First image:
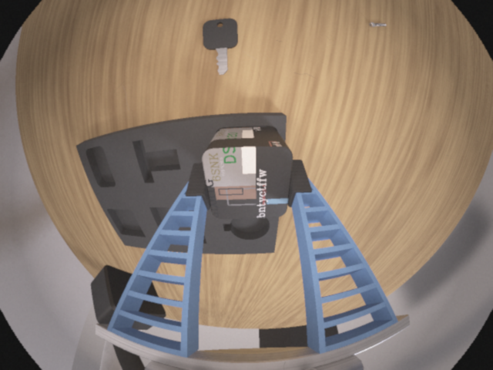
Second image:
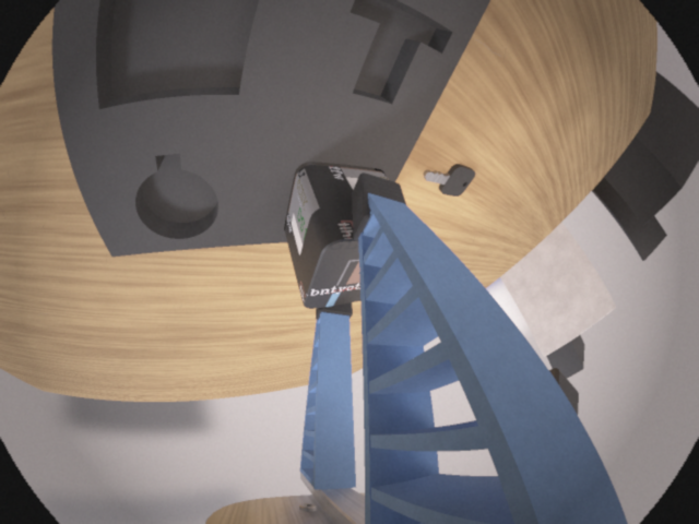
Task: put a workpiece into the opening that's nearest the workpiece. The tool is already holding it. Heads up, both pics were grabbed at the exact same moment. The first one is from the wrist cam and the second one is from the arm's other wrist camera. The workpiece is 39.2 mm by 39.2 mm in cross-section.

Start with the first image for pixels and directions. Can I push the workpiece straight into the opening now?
Yes. It's lined up and straight, so push it straight in.
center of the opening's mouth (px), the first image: (247, 155)
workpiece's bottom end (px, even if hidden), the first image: (247, 156)
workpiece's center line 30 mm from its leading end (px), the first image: (248, 179)
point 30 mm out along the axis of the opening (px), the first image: (248, 177)
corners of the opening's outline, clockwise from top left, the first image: (214, 127), (278, 125), (275, 180), (220, 182)
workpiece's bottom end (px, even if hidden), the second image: (333, 205)
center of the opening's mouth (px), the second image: (333, 203)
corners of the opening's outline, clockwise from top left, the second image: (297, 160), (388, 170), (357, 232), (282, 235)
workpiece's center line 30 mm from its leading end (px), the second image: (357, 259)
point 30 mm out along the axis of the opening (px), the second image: (357, 256)
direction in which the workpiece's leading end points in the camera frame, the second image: [-0.33, -0.79, 0.51]
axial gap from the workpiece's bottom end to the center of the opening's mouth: 1.4 mm
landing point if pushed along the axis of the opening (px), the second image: (332, 203)
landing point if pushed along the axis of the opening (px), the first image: (247, 155)
